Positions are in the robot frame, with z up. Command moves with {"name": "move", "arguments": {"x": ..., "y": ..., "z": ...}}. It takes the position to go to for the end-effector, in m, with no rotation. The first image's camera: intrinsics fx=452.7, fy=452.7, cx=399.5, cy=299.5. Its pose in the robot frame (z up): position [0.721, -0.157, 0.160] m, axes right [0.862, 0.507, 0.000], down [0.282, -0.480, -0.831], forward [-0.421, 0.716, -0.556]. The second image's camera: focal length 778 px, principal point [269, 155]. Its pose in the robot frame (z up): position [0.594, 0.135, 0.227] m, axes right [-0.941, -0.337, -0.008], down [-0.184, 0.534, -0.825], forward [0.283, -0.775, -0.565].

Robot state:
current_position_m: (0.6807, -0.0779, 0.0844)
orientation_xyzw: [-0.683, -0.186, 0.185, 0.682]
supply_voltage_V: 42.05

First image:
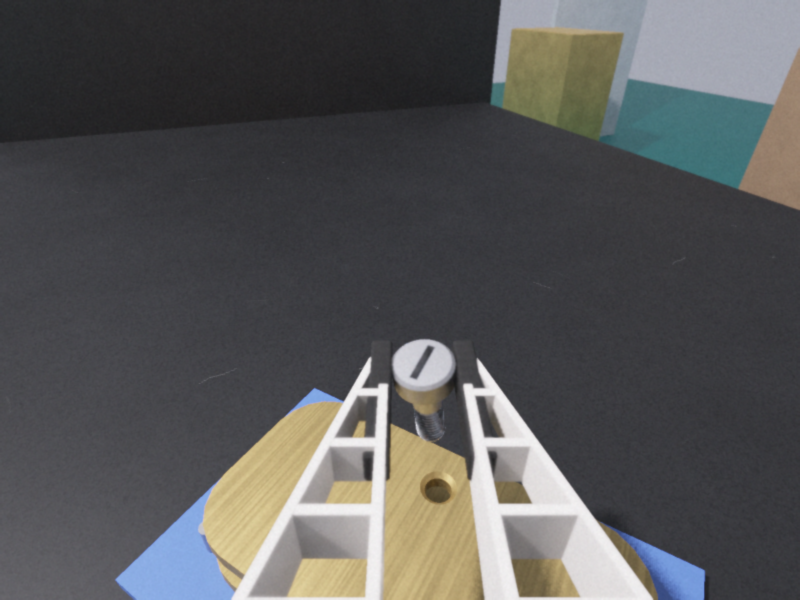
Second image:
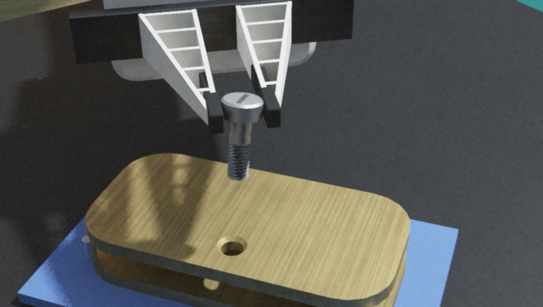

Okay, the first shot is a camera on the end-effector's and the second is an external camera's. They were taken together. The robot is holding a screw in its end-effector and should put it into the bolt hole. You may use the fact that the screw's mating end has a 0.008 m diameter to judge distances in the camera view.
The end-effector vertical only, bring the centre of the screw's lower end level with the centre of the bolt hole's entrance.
{"name": "move", "arguments": {"x": 0.6807, "y": -0.0779, "z": 0.0537}}

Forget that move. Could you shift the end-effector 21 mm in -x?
{"name": "move", "arguments": {"x": 0.6597, "y": -0.0779, "z": 0.0844}}
